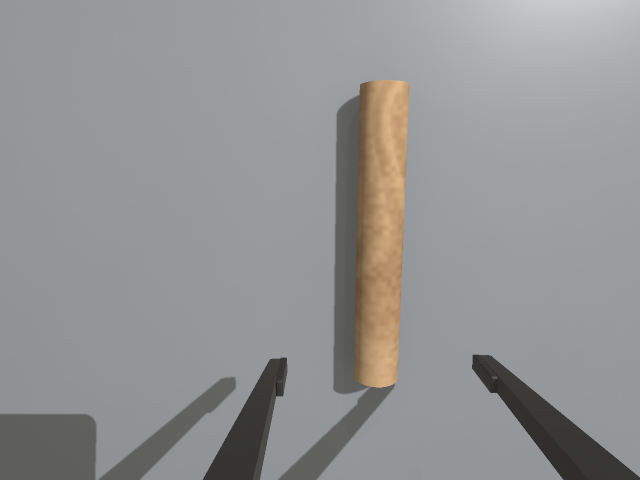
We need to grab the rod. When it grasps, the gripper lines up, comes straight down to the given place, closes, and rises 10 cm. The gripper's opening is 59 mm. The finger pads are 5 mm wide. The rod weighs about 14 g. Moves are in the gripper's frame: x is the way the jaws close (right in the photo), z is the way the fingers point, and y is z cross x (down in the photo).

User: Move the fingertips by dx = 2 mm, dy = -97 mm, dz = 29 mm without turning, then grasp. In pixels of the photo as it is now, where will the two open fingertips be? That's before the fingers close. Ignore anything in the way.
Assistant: (290, 65) and (458, 61)

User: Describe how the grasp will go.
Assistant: The fingers miss it, and close on air.

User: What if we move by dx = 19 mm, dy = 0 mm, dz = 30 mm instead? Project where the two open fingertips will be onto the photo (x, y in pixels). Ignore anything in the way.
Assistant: (342, 328) and (493, 325)

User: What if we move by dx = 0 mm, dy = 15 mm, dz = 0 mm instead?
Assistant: (288, 406) and (470, 403)

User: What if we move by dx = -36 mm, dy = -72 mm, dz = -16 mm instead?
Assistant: (128, 130) and (361, 125)

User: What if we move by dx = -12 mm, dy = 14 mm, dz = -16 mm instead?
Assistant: (242, 436) and (446, 433)

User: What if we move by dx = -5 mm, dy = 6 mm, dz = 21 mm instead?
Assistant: (278, 353) and (436, 350)

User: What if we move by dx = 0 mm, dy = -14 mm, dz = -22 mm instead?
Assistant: (278, 354) and (504, 350)

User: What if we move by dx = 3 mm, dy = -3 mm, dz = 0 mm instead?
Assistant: (297, 356) and (482, 353)
